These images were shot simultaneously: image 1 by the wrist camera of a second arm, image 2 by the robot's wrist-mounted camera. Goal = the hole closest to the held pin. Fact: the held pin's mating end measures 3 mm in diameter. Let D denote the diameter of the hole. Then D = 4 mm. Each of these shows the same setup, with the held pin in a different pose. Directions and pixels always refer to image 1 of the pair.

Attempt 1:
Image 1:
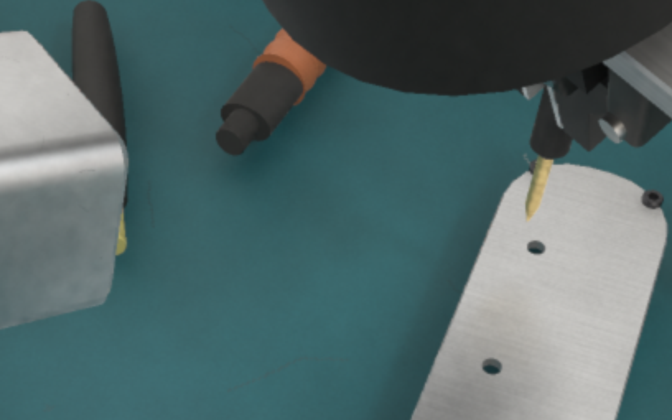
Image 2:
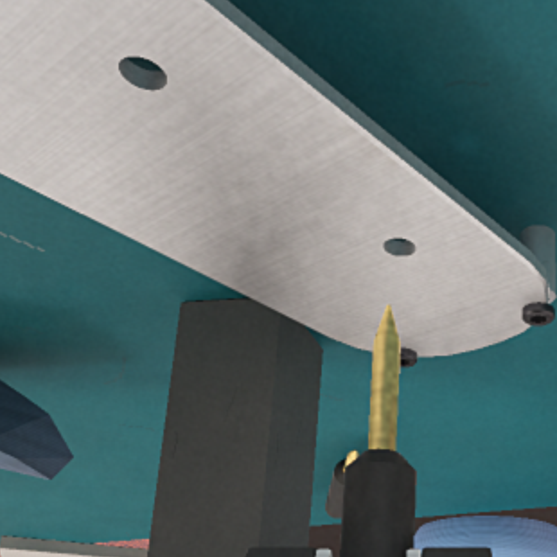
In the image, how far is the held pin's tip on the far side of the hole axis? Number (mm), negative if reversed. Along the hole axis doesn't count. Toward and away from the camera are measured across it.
-3.7
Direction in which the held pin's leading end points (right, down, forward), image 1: [-0.09, 0.56, 0.83]

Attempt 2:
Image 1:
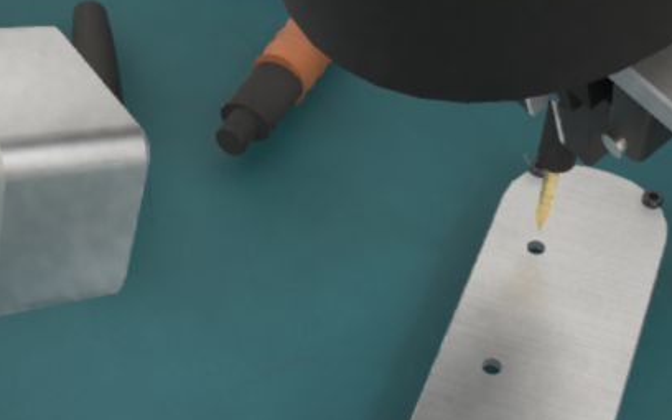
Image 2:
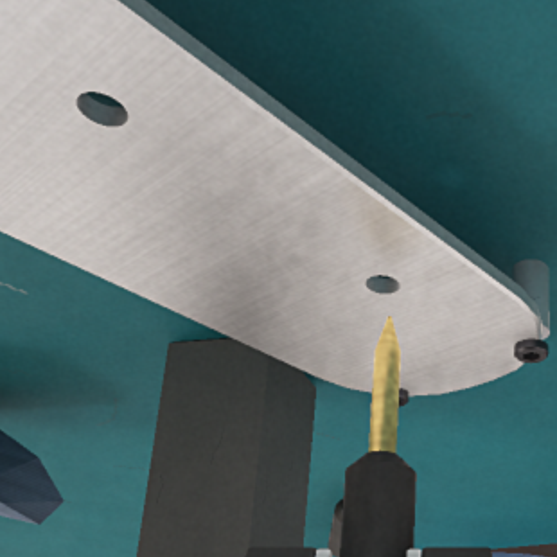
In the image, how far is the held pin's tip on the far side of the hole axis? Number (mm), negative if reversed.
+1.0
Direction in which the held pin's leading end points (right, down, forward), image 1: [-0.04, 0.53, 0.85]

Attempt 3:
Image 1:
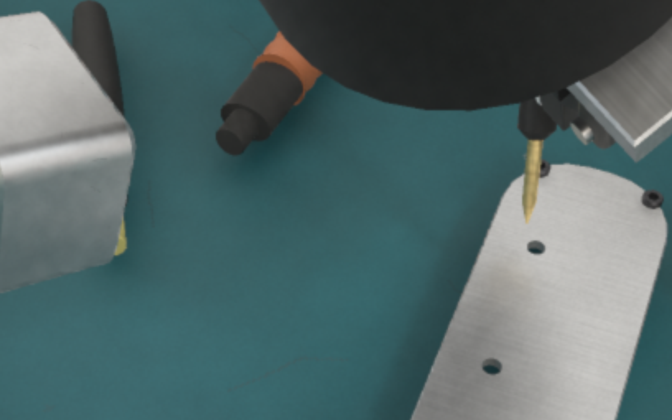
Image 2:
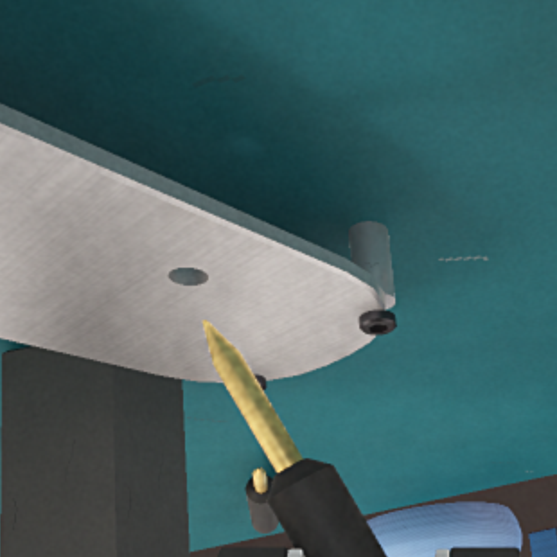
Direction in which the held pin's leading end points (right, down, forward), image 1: [-0.03, 0.86, 0.51]

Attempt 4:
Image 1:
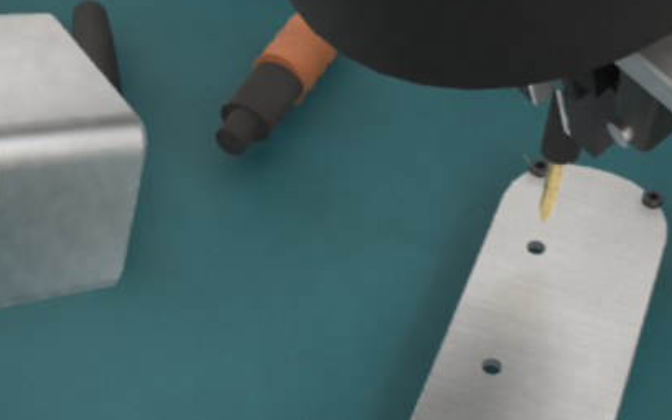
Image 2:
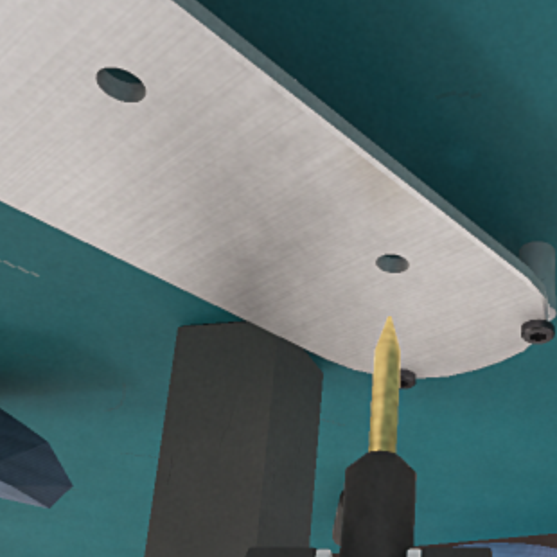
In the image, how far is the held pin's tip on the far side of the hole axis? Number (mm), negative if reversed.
0.0
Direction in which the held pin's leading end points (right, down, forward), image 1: [-0.04, 0.53, 0.85]

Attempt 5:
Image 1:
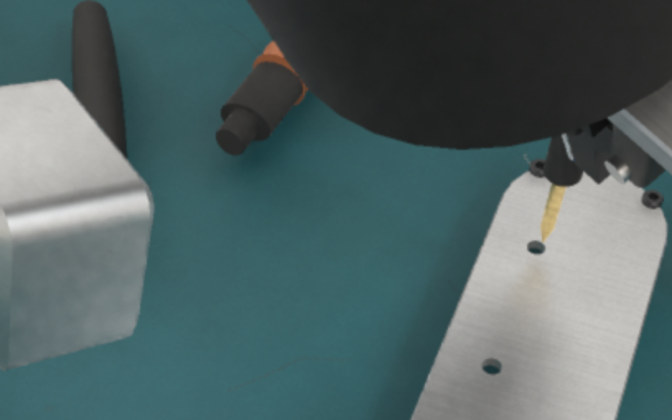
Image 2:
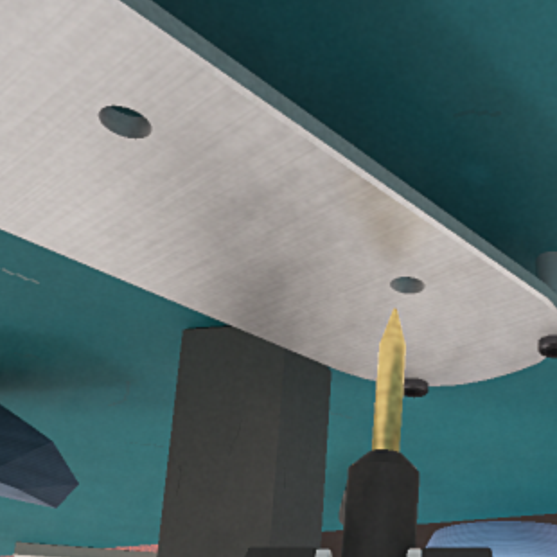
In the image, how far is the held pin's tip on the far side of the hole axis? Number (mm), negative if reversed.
-0.7
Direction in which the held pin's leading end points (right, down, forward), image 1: [-0.06, 0.52, 0.85]

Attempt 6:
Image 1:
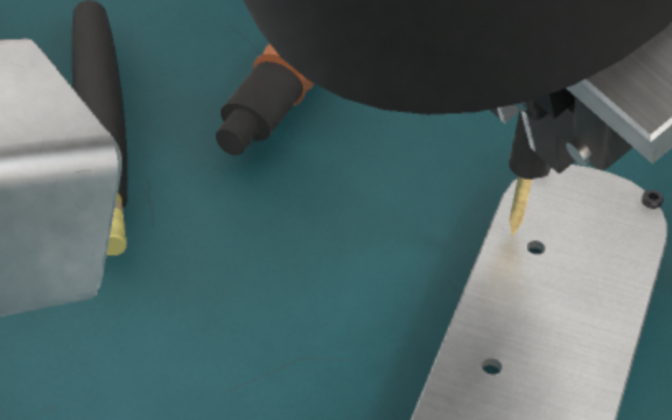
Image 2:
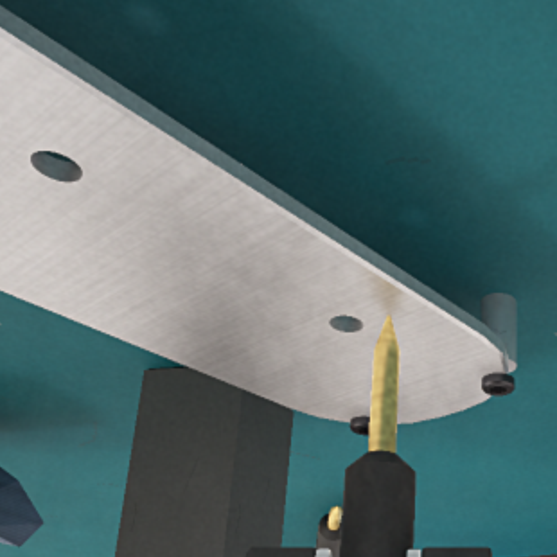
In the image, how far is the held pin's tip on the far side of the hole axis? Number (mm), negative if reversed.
+2.0
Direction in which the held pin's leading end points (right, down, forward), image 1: [-0.05, 0.54, 0.84]
